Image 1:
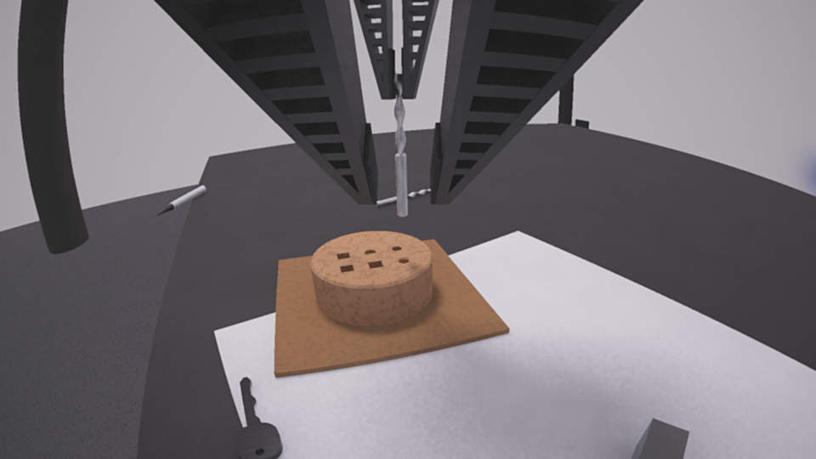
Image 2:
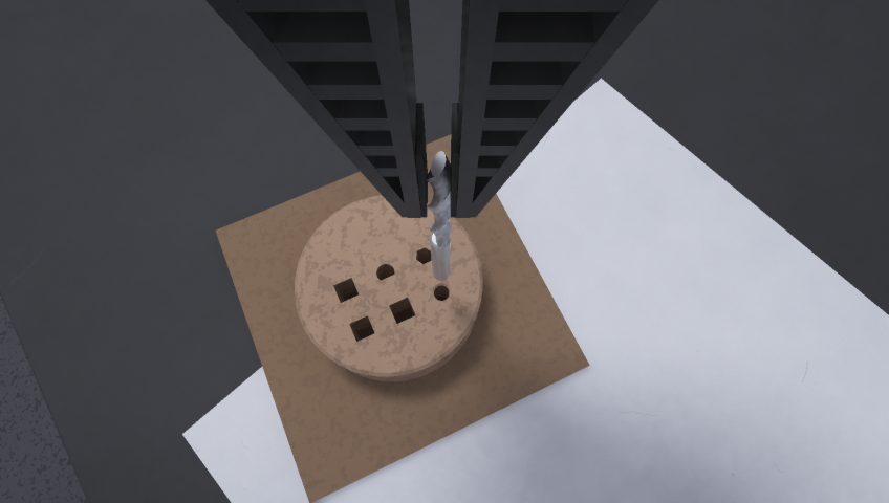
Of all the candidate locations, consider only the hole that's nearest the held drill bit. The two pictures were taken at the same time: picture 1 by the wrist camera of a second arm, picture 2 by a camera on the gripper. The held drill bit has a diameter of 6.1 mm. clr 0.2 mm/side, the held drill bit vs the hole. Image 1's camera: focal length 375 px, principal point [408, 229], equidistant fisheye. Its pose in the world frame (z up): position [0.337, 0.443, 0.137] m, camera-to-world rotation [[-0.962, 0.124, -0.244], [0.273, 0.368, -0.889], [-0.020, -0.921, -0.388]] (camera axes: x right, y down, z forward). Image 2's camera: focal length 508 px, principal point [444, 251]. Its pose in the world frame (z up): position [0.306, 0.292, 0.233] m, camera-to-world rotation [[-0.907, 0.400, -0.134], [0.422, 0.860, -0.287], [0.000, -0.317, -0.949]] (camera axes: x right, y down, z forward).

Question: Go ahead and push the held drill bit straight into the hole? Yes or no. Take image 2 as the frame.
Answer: Yes. It's lined up and straight, so push it straight in.
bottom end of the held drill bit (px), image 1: [402, 215]
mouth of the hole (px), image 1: [403, 260]
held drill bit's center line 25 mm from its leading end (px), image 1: [401, 173]
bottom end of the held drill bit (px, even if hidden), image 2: [441, 272]
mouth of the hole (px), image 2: [441, 292]
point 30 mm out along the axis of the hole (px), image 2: [441, 272]
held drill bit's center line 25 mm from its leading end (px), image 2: [440, 250]
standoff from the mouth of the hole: 29.4 mm
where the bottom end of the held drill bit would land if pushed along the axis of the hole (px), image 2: [441, 292]
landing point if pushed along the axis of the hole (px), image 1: [403, 260]
